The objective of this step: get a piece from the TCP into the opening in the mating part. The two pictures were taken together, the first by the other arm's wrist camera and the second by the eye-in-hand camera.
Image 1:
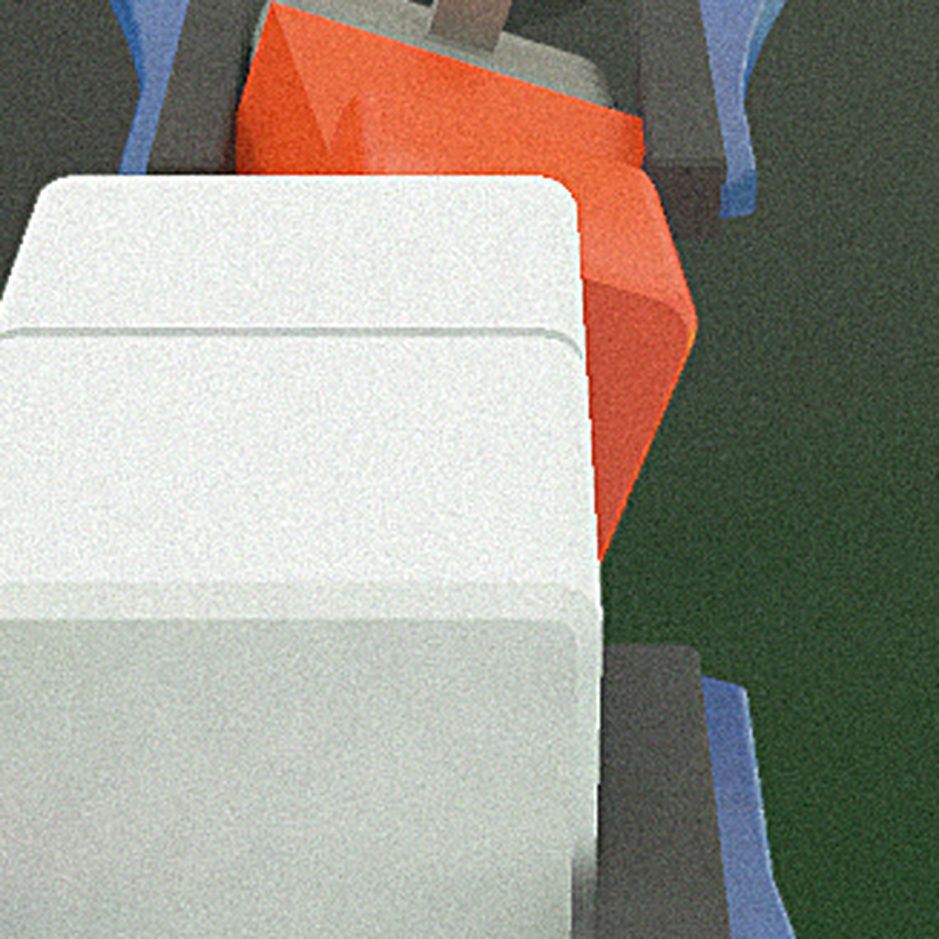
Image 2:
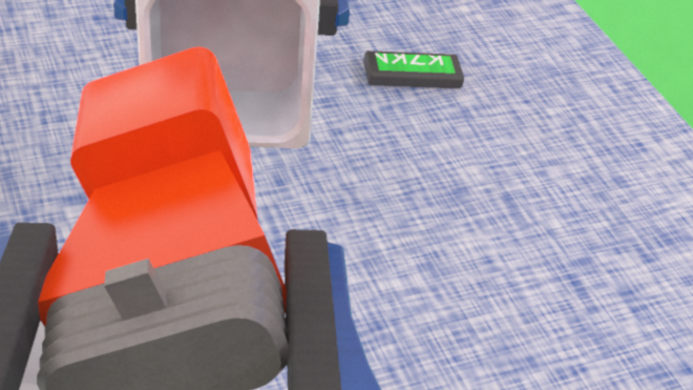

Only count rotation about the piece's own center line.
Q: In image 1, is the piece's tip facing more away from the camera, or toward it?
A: Toward
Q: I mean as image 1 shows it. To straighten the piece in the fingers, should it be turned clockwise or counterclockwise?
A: Counterclockwise
